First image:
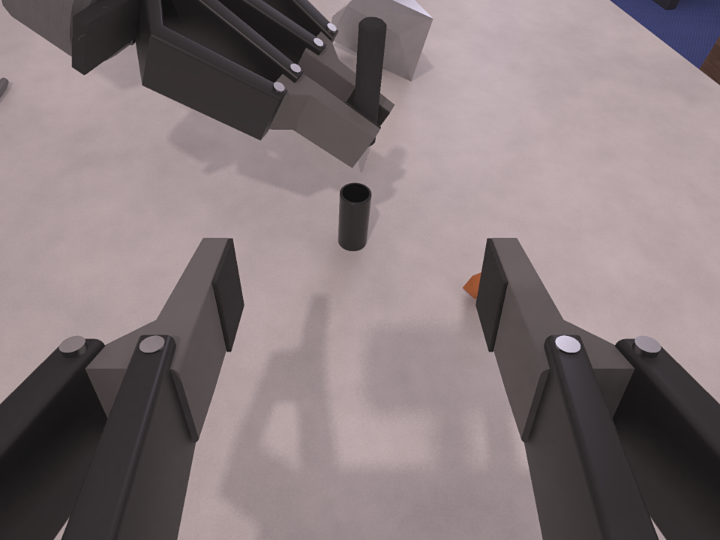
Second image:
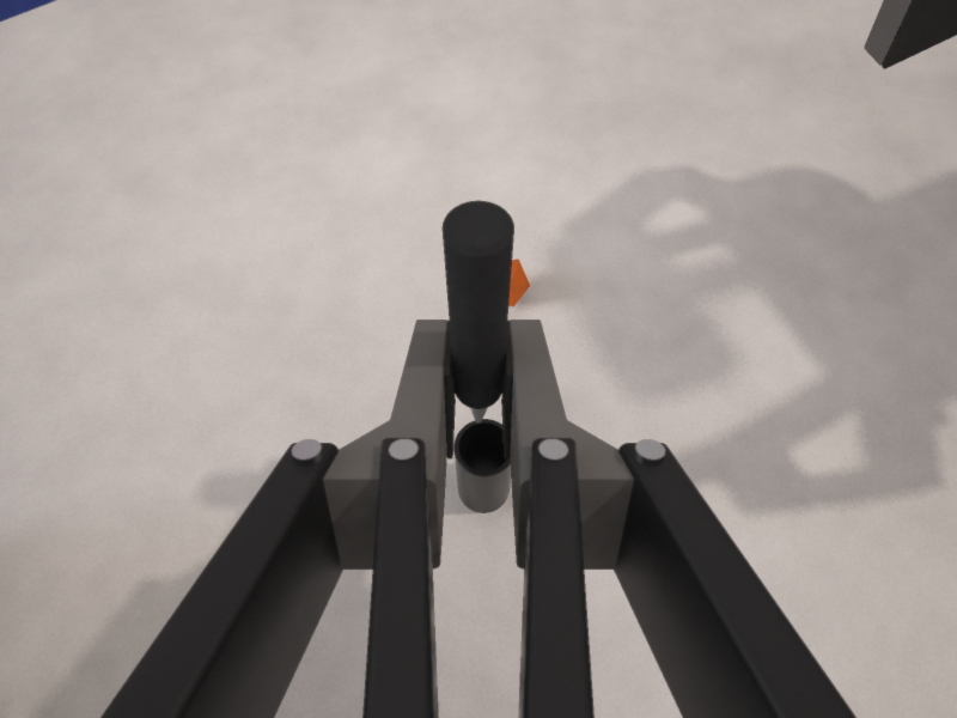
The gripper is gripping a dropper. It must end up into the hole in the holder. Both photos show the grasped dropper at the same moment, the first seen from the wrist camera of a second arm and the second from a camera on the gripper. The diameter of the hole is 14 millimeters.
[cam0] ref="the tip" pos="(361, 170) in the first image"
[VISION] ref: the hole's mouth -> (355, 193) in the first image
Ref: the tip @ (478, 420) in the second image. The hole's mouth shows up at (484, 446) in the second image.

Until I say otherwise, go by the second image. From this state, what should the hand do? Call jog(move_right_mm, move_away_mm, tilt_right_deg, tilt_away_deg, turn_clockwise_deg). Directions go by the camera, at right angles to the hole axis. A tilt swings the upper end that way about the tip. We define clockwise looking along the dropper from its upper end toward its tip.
jog(1.6, -1.6, 0, 0, 0)
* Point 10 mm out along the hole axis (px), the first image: (356, 178)
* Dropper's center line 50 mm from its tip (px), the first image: (368, 78)
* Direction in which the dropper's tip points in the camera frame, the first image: [-0.06, 0.62, 0.78]
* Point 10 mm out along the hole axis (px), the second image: (484, 432)
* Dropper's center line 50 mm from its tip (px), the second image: (478, 310)
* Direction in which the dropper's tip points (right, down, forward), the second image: [0.00, 0.48, 0.88]
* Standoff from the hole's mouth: 14.0 mm
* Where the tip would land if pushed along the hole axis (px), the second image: (478, 440)
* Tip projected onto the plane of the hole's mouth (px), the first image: (359, 192)
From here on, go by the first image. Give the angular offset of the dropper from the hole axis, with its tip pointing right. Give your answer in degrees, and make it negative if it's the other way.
0
